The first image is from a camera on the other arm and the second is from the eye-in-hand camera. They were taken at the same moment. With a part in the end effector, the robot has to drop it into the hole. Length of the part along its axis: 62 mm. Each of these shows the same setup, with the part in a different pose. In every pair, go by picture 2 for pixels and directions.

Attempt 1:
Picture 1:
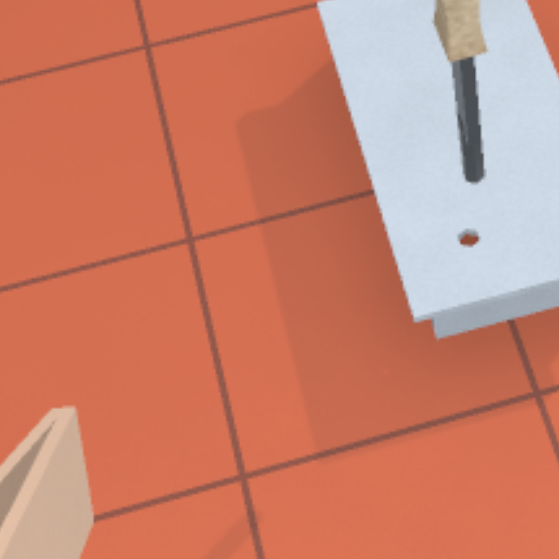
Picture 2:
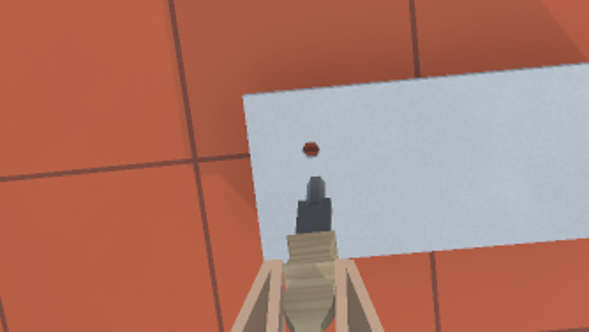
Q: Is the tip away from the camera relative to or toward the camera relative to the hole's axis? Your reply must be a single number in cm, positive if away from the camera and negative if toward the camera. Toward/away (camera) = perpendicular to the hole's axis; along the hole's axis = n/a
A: 0.20
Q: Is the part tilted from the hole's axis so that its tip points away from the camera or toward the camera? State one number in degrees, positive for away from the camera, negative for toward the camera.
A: 0.0
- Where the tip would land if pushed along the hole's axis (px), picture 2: [317, 159]
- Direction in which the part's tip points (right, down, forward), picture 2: [0.01, -0.34, 0.94]
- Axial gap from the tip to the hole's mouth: 1.47 cm

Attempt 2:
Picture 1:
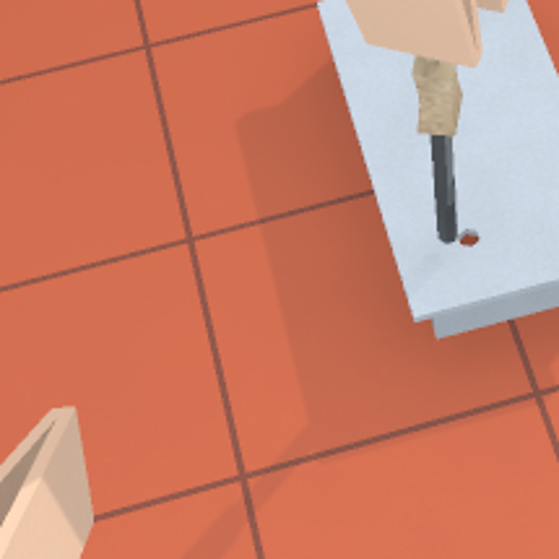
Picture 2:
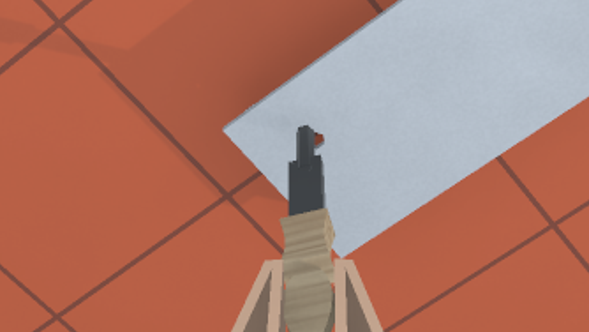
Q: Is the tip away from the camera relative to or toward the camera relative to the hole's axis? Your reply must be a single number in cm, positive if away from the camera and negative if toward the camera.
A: -0.29
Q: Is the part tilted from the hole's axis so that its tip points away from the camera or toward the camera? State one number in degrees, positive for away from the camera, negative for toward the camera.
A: -2.4
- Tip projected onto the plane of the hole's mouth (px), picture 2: [304, 127]
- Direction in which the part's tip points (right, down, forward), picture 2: [-0.03, -0.53, 0.84]
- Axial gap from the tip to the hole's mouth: 0.19 cm

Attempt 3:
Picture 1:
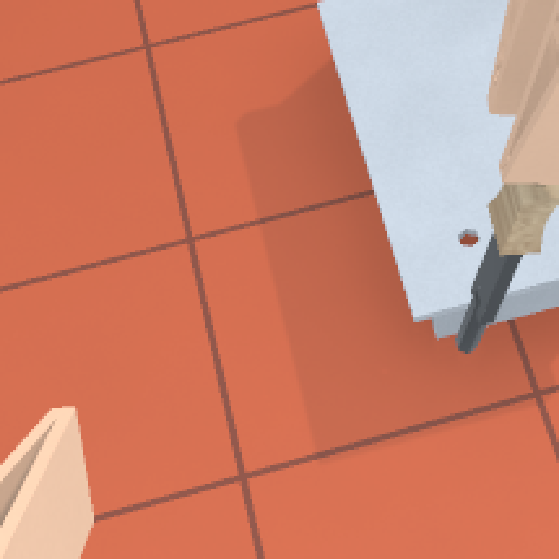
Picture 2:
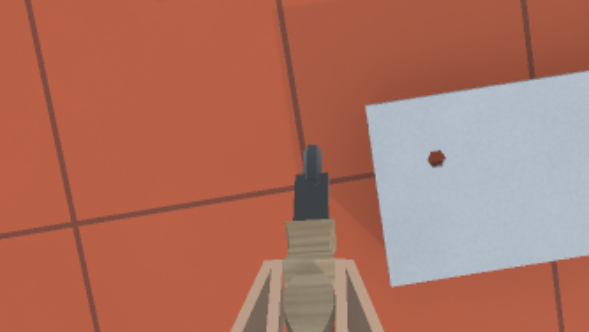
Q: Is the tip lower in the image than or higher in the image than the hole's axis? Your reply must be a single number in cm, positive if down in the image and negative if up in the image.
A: -0.32
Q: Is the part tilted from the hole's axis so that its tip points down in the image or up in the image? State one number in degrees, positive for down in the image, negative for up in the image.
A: -15.5
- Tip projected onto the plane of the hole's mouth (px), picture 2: [311, 145]
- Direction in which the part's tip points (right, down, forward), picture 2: [0.00, -0.46, 0.89]
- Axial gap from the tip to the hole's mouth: 0.72 cm

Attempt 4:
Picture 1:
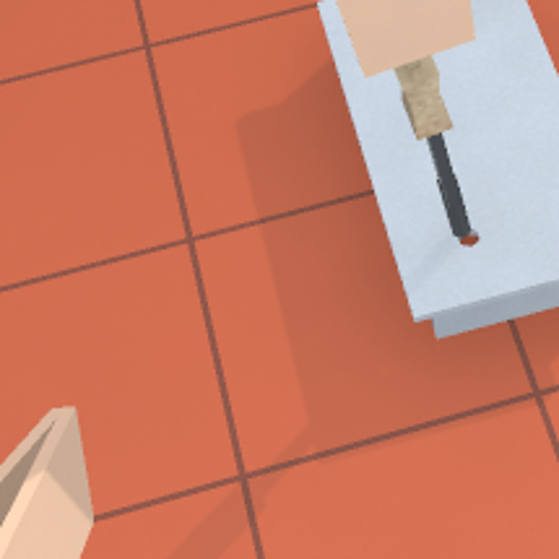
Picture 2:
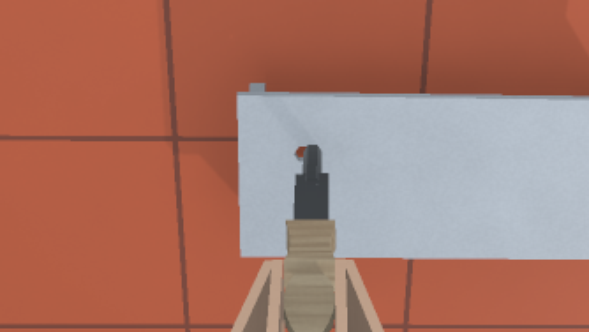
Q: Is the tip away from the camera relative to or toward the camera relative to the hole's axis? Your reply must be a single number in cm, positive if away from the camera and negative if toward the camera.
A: -0.08
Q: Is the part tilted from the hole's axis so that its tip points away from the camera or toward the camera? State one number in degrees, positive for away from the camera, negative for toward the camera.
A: 5.8
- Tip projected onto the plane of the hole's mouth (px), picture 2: [312, 150]
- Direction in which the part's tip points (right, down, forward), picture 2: [0.00, -0.46, 0.89]
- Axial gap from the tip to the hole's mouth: 0.03 cm

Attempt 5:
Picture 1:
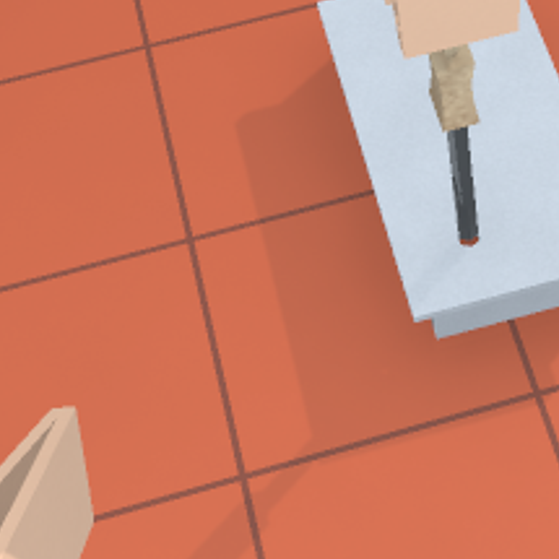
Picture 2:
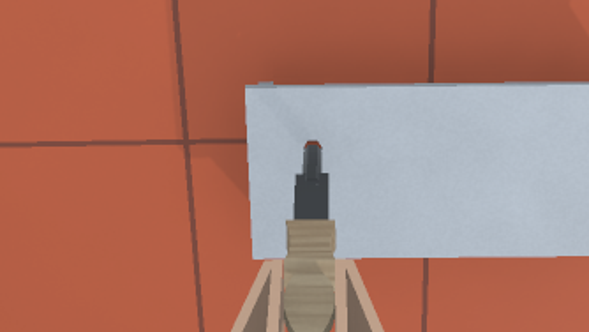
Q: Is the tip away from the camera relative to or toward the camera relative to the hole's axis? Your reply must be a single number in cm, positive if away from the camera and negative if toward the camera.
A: 0.00
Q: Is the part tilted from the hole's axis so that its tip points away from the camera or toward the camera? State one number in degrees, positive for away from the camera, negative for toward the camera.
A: 0.0
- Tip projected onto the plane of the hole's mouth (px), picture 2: [312, 148]
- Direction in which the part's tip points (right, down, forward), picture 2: [0.00, -0.46, 0.89]
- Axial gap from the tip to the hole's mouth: 0.14 cm
